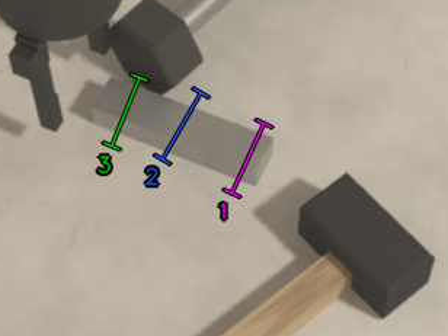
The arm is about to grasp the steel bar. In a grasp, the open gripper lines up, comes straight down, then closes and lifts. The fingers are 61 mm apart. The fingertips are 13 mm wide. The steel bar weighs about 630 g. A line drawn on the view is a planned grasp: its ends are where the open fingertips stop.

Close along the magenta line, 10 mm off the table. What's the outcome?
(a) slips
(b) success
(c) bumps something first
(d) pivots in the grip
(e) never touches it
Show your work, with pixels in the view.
Open fingertips: [231, 193] and [264, 123]
Way in: clear.
The fingers overlap it by 11 mm from their tips.
Width at the pads: 29 mm
Once gripped, the pads press on it head-on.
Weight: about 630 g
Center of mass: [182, 130], 51 mm horizontally from the middle of where it's gripped
That's more twist than the pads can resist.
Answer: d
